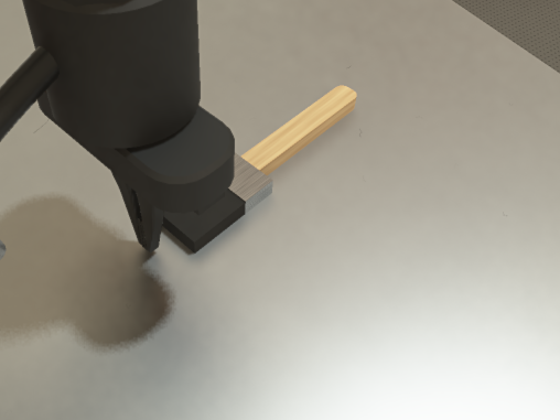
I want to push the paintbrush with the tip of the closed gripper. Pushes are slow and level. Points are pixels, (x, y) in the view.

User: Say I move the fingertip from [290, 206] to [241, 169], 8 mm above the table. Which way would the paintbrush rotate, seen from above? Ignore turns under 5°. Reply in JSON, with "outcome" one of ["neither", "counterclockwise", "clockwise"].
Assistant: {"outcome": "clockwise"}
